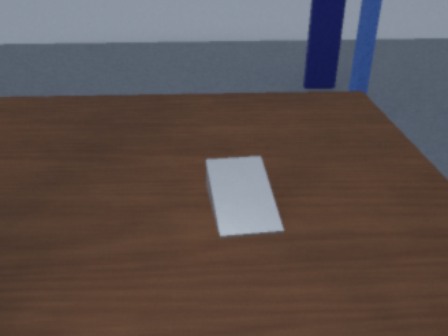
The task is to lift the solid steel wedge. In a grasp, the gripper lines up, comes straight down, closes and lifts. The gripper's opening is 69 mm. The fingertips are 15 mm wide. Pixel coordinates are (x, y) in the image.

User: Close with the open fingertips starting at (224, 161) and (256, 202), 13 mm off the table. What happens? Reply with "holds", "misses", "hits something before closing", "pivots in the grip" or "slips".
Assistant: slips
